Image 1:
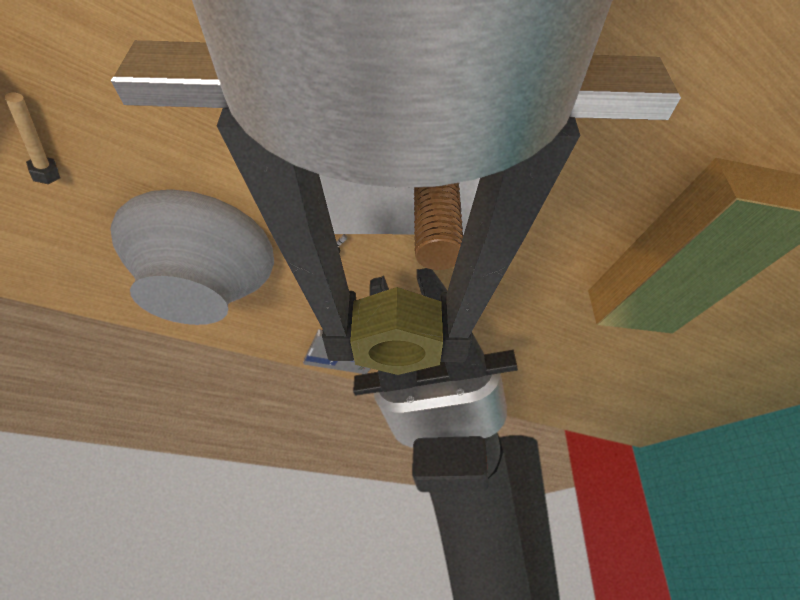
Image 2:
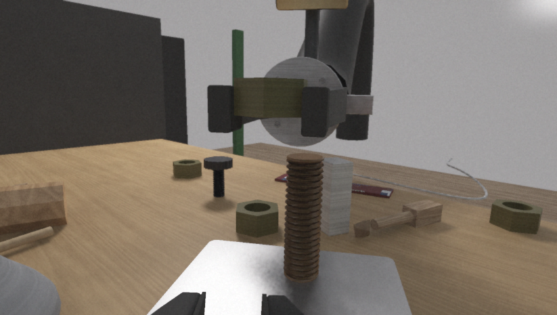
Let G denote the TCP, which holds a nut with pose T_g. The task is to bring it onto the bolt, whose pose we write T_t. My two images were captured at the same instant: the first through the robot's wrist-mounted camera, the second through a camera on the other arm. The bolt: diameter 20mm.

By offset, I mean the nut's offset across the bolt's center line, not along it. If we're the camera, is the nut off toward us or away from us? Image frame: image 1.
away from us
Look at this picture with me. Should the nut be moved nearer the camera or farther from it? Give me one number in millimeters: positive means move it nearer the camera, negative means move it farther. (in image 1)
+8.3 mm
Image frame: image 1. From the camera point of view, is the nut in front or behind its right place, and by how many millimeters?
Behind, 8.3 mm
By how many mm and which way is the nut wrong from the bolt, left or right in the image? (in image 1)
16.5 mm left
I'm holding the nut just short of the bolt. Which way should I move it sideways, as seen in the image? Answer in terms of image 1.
Right.
